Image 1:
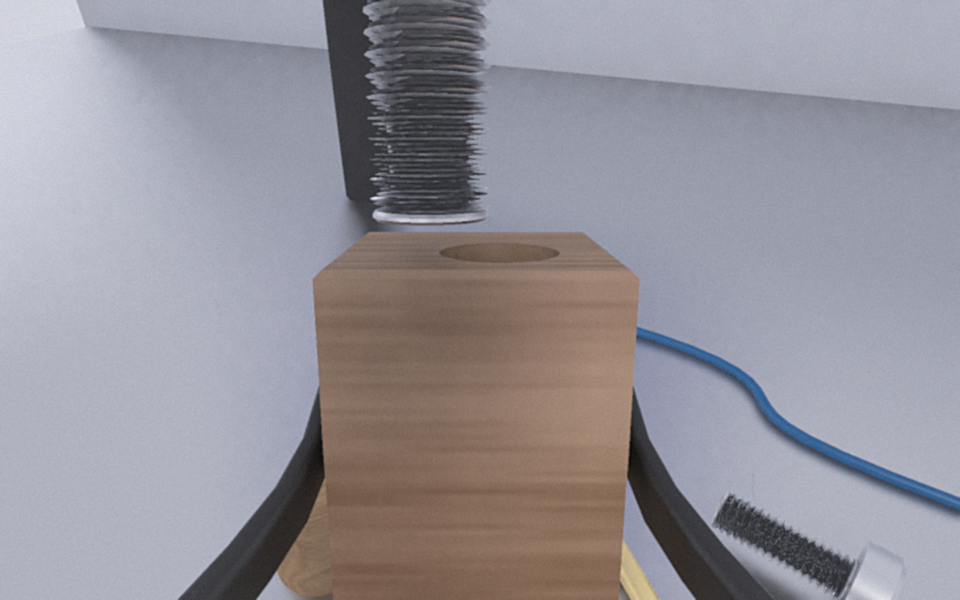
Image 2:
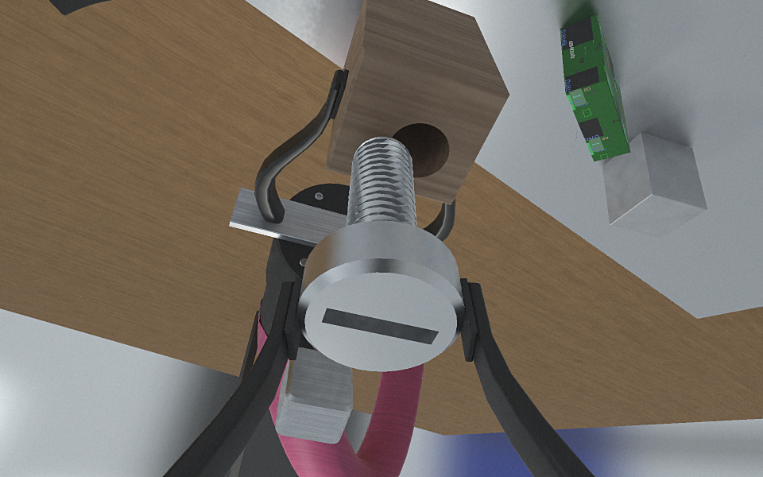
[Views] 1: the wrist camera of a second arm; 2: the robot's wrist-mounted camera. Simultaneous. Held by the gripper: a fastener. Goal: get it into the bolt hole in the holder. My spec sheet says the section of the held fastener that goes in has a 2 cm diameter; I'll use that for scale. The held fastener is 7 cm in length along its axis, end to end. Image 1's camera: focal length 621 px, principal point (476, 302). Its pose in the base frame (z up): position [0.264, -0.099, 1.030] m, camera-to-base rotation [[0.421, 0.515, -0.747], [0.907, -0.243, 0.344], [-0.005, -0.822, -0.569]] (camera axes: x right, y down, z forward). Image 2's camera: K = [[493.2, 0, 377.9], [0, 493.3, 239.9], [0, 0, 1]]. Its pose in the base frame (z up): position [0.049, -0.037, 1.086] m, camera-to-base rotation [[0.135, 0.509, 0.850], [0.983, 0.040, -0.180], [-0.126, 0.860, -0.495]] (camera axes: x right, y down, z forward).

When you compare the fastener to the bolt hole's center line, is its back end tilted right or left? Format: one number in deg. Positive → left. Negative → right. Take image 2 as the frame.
0
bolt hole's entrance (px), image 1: (499, 252)
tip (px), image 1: (431, 218)
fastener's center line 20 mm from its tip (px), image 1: (428, 93)
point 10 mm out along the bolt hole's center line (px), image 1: (499, 194)
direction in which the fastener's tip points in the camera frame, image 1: [0.00, 0.97, 0.24]
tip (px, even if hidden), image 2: (382, 161)
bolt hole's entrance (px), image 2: (418, 151)
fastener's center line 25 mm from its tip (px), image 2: (381, 206)
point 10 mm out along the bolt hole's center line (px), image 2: (419, 167)
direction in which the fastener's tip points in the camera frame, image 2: [0.01, -0.65, 0.76]
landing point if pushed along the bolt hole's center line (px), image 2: (382, 151)
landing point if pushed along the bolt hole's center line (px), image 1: (431, 255)
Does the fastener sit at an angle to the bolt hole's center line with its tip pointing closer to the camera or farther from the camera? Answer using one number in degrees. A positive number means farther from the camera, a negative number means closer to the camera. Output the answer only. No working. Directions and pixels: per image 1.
0
